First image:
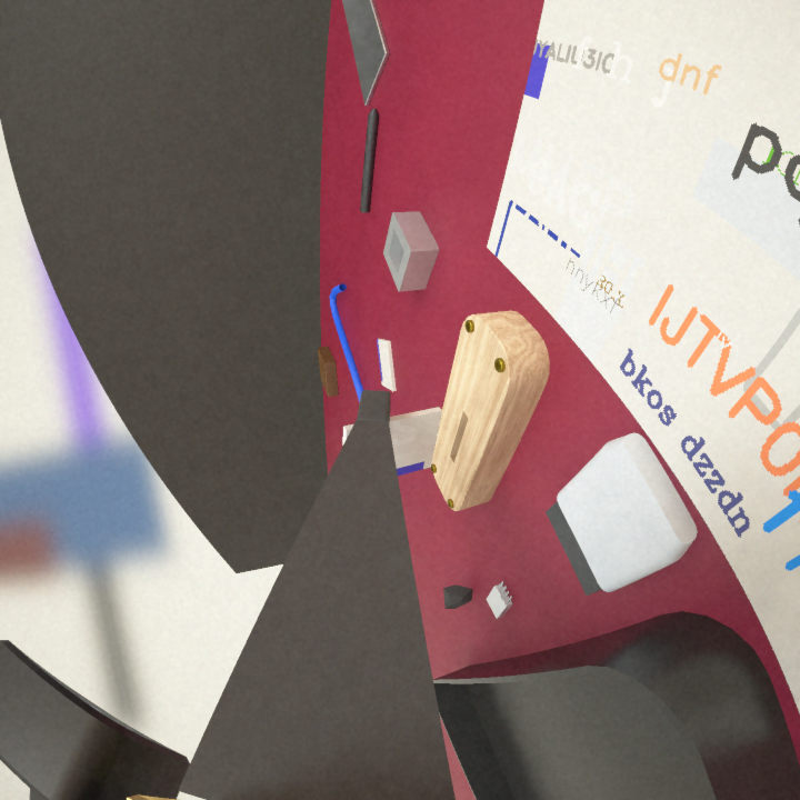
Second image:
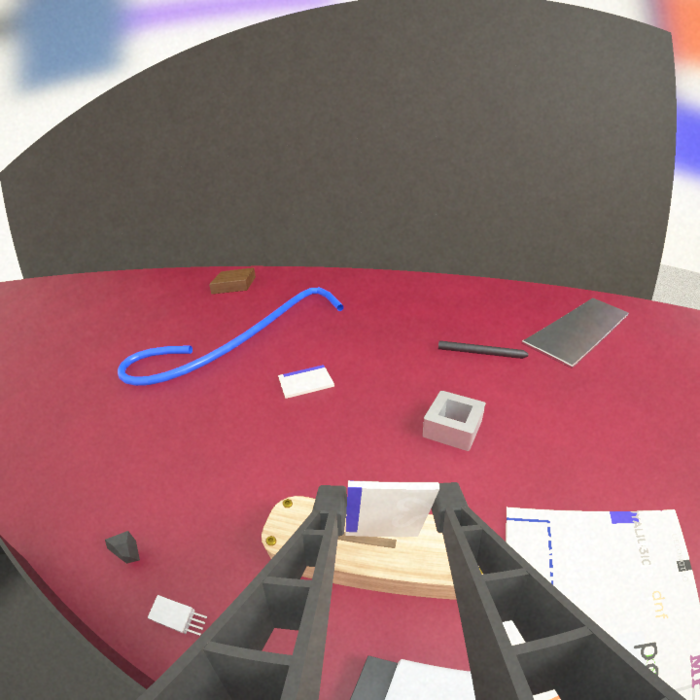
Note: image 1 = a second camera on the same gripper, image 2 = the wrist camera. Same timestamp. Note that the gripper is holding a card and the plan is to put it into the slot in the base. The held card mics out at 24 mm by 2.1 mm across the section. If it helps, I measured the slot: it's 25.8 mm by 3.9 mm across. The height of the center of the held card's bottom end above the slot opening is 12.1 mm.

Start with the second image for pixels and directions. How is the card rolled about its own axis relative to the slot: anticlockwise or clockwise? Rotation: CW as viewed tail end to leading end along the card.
anticlockwise
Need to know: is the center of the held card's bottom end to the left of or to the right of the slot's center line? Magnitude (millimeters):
right, 7.3 mm
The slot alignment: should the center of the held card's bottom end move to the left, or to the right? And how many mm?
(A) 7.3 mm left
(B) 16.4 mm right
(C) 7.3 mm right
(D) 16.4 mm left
A
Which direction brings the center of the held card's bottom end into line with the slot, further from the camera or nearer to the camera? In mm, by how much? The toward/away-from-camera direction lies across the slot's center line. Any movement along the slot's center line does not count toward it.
further, 5.1 mm
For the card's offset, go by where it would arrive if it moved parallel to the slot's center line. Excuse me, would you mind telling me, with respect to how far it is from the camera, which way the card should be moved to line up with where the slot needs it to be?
Farther from the camera
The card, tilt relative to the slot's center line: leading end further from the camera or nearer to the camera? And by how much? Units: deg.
further, 6°
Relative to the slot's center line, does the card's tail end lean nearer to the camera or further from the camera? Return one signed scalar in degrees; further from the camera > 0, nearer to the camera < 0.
-6
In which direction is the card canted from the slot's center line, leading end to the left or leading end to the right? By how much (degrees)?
left, 5°
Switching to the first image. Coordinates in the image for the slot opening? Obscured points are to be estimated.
(458, 438)
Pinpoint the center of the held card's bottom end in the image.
(435, 438)
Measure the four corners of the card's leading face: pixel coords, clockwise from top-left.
(439, 406), (442, 410), (431, 467), (428, 463)
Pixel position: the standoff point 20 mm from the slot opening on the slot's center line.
(406, 450)
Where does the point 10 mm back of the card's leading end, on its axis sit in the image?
(408, 444)
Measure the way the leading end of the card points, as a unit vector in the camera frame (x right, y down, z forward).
[0.89, -0.16, 0.43]
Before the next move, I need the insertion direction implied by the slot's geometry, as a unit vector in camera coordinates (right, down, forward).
[0.94, -0.18, 0.30]
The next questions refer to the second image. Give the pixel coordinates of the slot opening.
(360, 538)
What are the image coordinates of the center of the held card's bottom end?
(381, 534)
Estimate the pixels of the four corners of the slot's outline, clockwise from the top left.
(328, 528), (396, 539), (395, 548), (325, 537)
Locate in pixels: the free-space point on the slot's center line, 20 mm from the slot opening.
(358, 509)
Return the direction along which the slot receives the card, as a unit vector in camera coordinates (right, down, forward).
[0.05, 0.86, 0.51]
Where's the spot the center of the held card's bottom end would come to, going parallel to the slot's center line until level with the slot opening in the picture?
(381, 550)
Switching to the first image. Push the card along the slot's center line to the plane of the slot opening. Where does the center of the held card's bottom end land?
(467, 430)
